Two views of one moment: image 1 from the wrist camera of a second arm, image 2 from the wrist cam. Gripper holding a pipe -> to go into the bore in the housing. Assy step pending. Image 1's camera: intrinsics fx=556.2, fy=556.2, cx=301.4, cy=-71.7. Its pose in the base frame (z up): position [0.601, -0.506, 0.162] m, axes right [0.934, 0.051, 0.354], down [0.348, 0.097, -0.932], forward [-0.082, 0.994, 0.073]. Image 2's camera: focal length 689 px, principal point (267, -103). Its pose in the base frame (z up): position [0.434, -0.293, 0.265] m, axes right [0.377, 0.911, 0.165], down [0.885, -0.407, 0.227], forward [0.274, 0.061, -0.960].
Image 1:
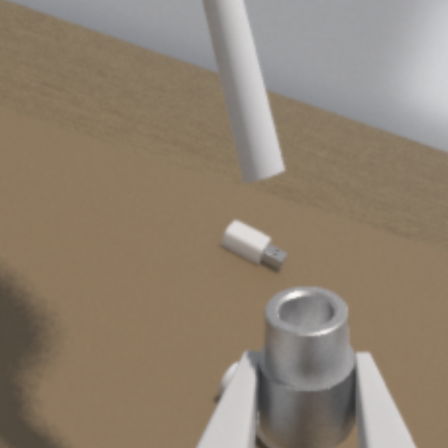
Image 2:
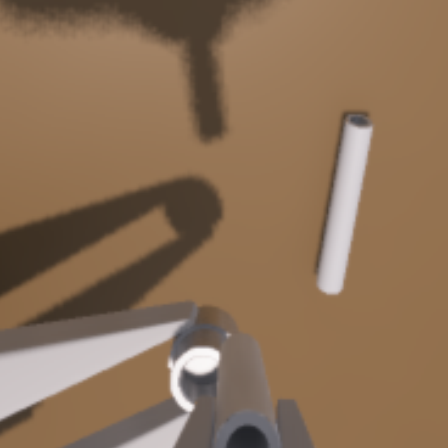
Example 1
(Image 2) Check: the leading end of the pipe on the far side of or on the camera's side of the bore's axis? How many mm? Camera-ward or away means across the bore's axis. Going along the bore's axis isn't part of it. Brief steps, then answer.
Image 2: tip at (240, 357), bore at (201, 380)
Image 1: tip at (264, 175), bore at (306, 308)
Let g be the gap along the axis, d the offset away from image 2's camera, and s the offset to the right in image 2
s ≈ 10.9 mm
In image 2 it looks -6.5 mm out along the axis: 0.48 g + 0.87 d - 0.04 s = -6.5
In image 1 it looks 31.5 mm out along the axis: 0.88 g - 0.25 d + 0.41 s = 31.5
Solving: g = 24.8 mm, d = -20.7 mm
Answer: 20.7 mm to the camera's side

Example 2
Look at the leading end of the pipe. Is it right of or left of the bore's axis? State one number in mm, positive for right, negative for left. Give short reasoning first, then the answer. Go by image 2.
Tip at (240, 357), bore at (201, 380)
Gap along the axis ≈ 24.8 mm
Pushed straight in, it lands at (241, 314)
Its miss has a component of 34.0 px right
Scale that way ≈ 3.12 px/mm
Offset = 34.0 / 3.12 = 10.9 mm
Answer: 10.9

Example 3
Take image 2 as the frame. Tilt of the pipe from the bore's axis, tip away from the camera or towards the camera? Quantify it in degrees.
18° away
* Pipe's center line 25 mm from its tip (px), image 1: (243, 88)
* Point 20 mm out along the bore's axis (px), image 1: (305, 223)
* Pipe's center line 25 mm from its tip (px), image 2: (241, 377)
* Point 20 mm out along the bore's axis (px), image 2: (196, 421)
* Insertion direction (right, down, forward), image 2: [-0.02, 0.11, 0.99]
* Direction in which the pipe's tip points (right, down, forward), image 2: [-0.05, 0.41, 0.91]
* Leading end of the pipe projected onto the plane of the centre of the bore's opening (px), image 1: (264, 266)

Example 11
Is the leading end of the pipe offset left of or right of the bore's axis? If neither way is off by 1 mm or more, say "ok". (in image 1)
Left
